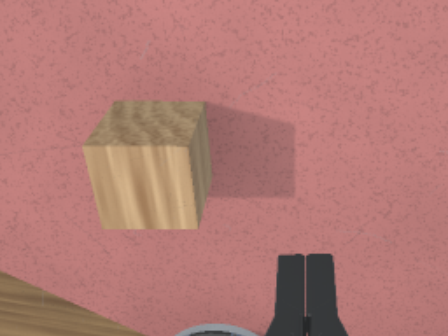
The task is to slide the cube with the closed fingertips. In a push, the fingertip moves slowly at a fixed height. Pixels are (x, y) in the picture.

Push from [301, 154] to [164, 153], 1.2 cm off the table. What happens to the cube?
It slides along with almost no turn.
